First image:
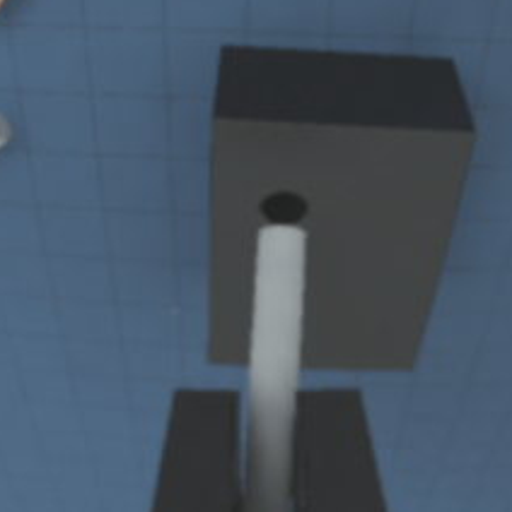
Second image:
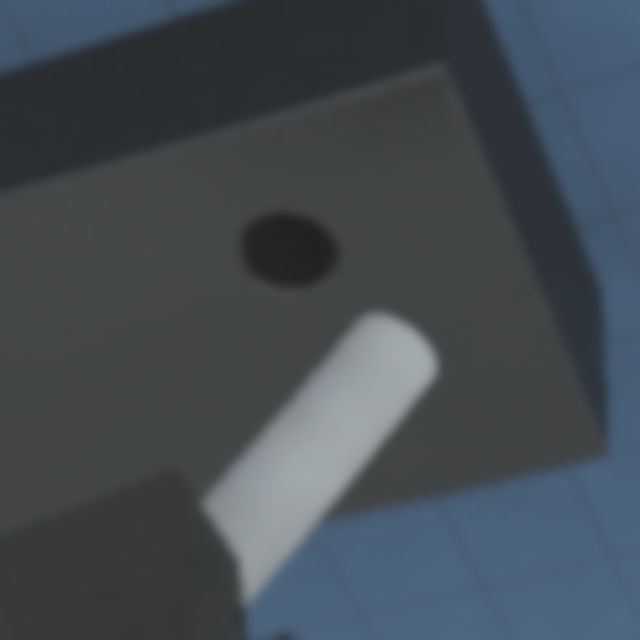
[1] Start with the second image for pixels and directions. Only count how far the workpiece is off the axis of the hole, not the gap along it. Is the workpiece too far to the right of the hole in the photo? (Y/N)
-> Y

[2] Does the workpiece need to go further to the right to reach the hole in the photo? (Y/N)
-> N

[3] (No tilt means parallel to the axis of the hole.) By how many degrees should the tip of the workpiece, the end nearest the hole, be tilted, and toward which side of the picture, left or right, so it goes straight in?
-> 26.4° to the left

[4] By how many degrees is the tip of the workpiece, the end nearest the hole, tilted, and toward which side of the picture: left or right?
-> 26.4° to the right

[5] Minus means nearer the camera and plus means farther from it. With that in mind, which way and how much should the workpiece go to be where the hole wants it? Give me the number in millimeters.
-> +6 mm

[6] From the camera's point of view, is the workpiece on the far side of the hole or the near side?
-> The near side

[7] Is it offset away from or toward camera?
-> Toward

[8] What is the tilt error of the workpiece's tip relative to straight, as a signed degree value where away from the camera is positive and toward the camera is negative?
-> -14.6°

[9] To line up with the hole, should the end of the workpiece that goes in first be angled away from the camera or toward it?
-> away
